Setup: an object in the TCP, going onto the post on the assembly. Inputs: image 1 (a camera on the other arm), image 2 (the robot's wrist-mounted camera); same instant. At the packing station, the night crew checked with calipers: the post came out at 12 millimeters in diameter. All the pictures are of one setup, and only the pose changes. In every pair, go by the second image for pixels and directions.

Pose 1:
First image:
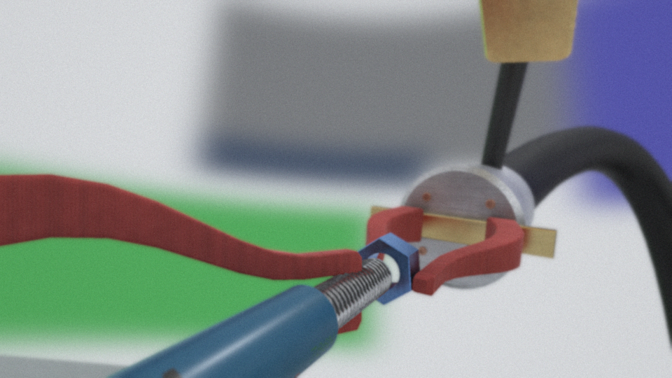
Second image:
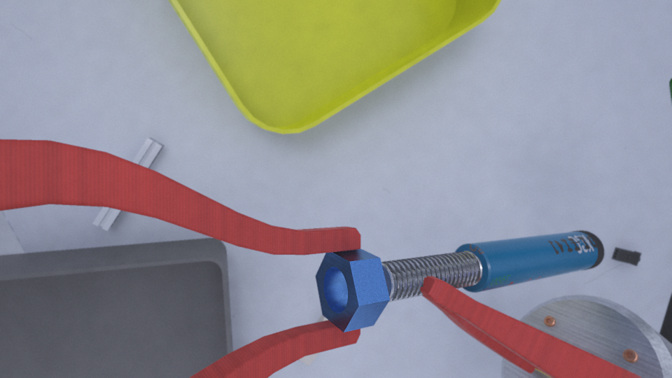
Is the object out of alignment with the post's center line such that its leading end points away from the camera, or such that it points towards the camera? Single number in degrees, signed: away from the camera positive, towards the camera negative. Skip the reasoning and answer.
0
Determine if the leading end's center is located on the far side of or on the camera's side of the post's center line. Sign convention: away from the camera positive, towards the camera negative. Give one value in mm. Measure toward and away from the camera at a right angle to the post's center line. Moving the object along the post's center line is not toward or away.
0.0
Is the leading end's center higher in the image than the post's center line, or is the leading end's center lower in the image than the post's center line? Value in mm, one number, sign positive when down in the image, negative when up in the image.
0.0

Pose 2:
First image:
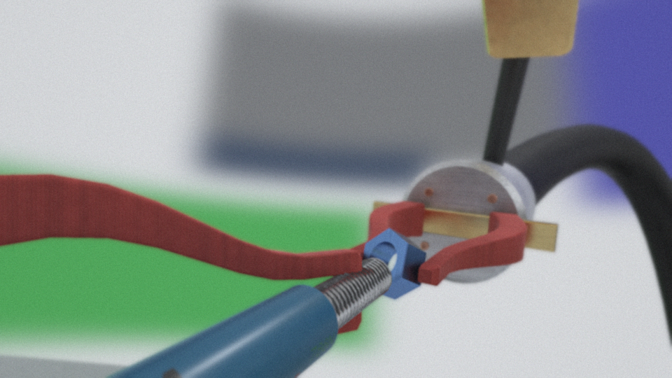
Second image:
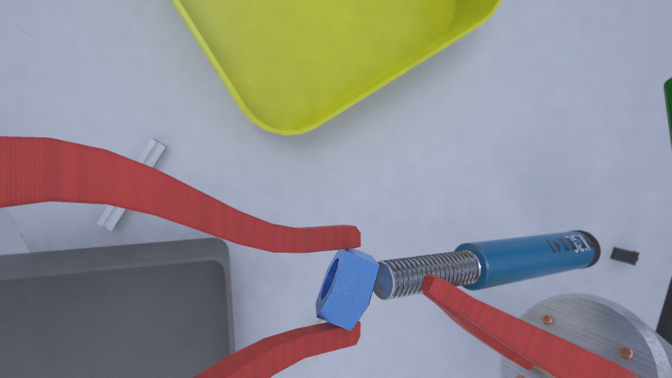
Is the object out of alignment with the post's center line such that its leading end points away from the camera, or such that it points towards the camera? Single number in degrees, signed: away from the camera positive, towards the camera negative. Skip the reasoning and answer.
-19
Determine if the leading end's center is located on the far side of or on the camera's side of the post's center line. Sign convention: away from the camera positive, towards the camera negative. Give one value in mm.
-2.4
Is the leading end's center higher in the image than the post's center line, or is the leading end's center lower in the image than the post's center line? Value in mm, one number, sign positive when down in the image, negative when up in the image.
2.4

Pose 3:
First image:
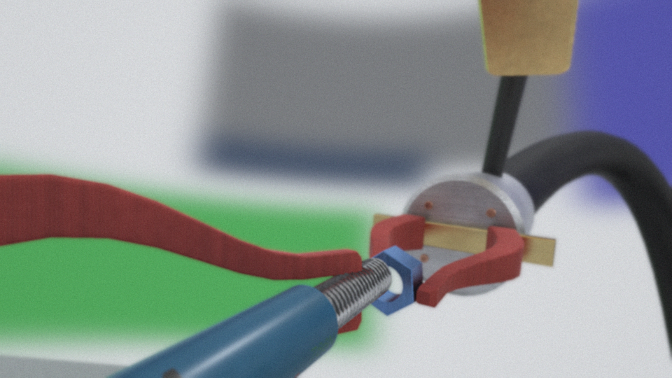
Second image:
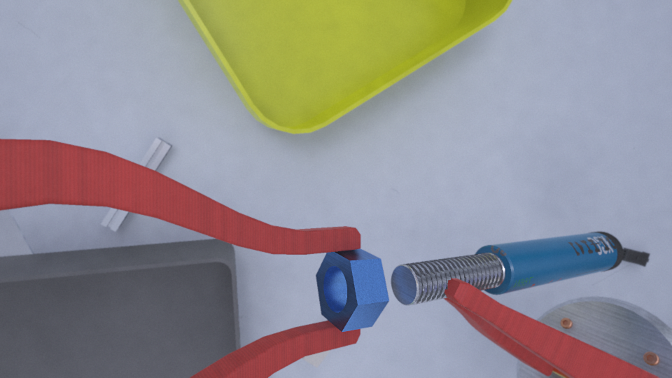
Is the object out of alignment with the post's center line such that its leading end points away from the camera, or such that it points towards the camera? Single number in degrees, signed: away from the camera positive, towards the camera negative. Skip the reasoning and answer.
0
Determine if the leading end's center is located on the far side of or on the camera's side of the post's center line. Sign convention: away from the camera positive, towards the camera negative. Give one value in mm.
5.0
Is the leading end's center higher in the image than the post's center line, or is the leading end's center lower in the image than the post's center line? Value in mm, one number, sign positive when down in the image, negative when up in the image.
-1.5

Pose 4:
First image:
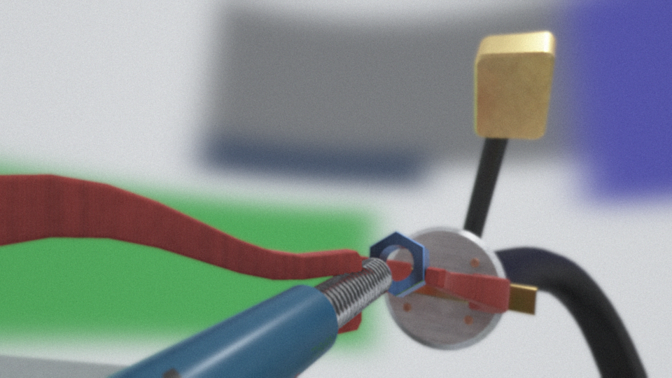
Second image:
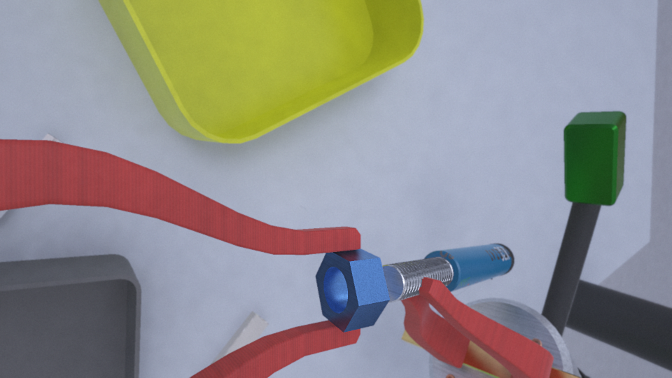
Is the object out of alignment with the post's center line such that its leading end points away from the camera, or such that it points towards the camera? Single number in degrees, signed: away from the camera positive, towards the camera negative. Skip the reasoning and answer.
-20
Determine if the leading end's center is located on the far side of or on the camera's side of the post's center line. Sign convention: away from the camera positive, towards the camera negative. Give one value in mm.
-1.5
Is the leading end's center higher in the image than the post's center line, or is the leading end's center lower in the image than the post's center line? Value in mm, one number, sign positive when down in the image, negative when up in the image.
-1.0

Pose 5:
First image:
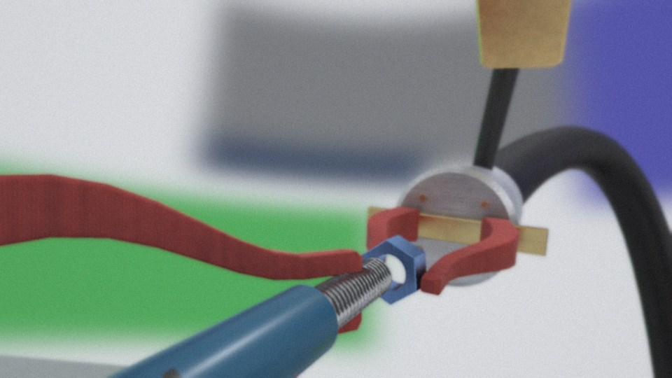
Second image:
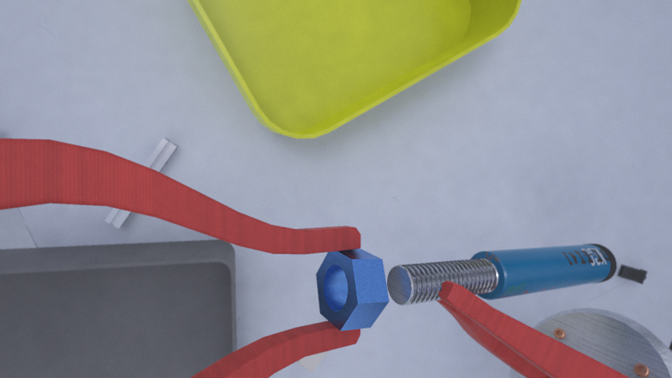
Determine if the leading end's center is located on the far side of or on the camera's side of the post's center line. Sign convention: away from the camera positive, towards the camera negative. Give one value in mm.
1.6
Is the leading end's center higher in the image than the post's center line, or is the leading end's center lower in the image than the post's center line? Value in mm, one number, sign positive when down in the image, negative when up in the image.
-0.7
